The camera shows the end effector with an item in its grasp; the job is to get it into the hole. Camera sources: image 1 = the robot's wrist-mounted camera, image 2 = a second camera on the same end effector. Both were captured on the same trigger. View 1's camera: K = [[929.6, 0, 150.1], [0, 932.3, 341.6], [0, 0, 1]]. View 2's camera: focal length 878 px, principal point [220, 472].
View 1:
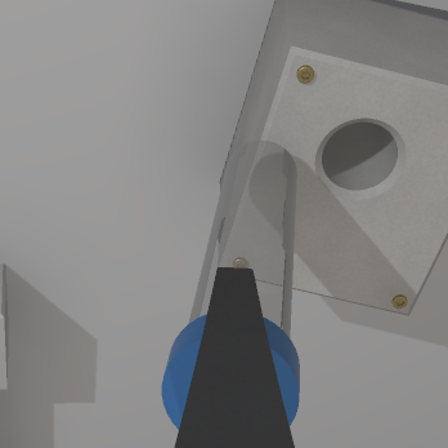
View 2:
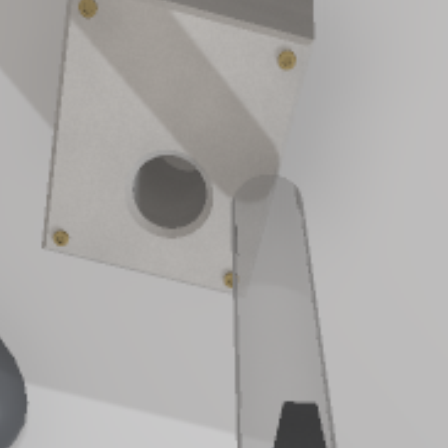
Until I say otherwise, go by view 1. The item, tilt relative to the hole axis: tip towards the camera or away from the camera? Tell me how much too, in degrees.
away, 9°
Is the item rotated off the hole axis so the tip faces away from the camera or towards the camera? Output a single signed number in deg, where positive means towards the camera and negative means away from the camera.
-9
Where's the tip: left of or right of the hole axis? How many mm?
left, 26 mm
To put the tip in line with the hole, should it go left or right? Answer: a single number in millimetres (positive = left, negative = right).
-26
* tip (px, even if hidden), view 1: [261, 173]
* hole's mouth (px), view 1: [360, 160]
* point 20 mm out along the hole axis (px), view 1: [368, 196]
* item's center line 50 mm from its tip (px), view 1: [250, 249]
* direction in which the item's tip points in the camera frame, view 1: [0.15, -0.49, 0.86]
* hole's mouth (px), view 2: [168, 195]
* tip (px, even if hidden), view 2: [266, 206]
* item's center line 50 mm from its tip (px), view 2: [276, 321]
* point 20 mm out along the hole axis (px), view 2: [159, 224]
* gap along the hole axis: 8 mm
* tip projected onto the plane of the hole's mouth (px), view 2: [267, 194]
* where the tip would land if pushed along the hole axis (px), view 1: [260, 159]
